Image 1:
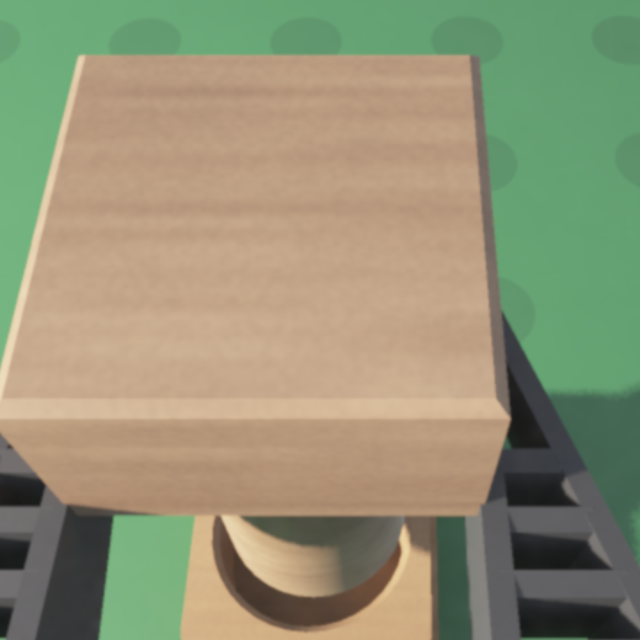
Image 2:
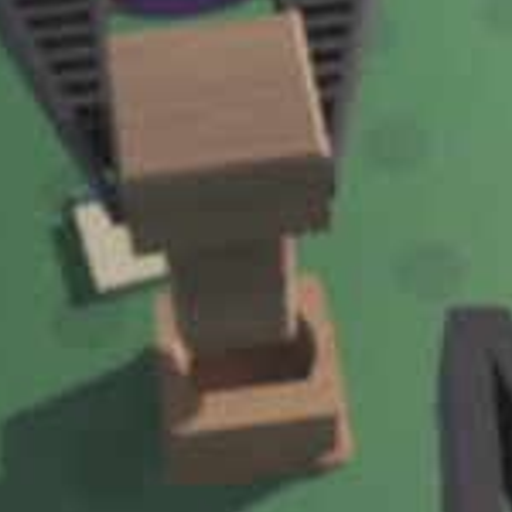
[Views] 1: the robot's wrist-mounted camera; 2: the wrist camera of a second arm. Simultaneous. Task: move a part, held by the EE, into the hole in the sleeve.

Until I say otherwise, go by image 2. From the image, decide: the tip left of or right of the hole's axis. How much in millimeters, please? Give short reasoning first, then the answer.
Tip at [235, 323], hole at [245, 351]
Gap along the axis ≈ 9.6 mm
Pushed straight in, it lands at [238, 350]
Its miss has a component of 7.2 px left
Scale that way ≈ 4.84 px/mm
Offset = 7.2 / 4.84 = 1.5 mm
So: Left, 1.5 mm
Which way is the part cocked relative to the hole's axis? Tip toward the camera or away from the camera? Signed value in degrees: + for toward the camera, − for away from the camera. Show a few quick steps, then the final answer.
Tip at [235, 323]
50 mm back along its center line: [218, 157]
If it were straight, that would be at [218, 157]
The difference has a component of 0.0 px toward the camera
At about 4.31 px/mm, that's 0.0 / 4.31 = 0.0 mm
Its top leans asin(0.0 / 50) = 0° that way
So: 0
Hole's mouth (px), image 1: [311, 529]
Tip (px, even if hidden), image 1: [317, 511]
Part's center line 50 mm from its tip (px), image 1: [284, 321]
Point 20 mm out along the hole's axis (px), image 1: [301, 480]
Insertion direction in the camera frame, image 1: [0.00, 0.51, 0.86]
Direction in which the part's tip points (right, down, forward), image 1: [0.00, 0.51, 0.86]
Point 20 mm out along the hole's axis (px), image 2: [240, 294]
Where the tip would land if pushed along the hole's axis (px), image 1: [321, 533]
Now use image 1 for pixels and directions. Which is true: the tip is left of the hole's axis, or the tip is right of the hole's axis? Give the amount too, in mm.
Right, 1.3 mm
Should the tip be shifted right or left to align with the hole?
Left
